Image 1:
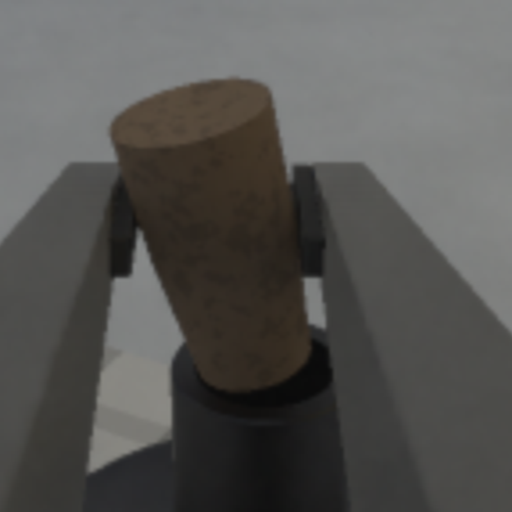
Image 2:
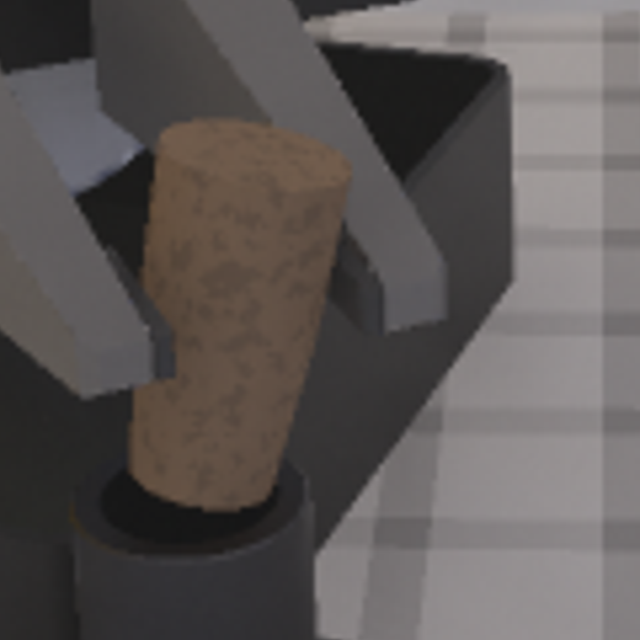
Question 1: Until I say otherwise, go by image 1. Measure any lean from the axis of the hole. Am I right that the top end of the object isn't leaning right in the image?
Yes
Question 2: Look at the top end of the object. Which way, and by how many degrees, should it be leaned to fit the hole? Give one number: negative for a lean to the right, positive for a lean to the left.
-13.0°
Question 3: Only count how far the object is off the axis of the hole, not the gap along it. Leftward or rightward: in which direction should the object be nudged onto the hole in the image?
Rightward
